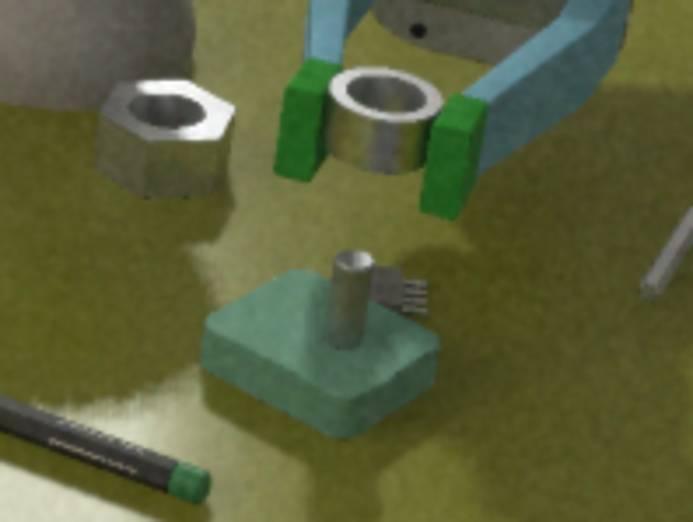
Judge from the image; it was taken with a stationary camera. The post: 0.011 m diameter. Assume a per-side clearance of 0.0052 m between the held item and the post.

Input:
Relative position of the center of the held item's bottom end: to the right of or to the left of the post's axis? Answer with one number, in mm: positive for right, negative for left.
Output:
1
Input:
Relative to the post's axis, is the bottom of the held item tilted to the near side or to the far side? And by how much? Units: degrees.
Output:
0°
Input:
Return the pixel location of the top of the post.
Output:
(355, 258)
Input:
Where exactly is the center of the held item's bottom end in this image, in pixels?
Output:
(377, 147)
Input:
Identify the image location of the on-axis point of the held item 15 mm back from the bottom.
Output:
(386, 96)
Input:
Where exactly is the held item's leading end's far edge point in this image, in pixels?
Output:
(381, 122)
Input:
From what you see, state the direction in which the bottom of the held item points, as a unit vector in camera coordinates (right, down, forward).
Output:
[-0.14, 0.83, 0.53]
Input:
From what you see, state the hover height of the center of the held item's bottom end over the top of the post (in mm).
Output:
34 mm
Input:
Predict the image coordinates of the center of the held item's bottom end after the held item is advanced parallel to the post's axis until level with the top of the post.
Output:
(360, 257)
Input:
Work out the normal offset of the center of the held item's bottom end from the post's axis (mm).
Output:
2 mm
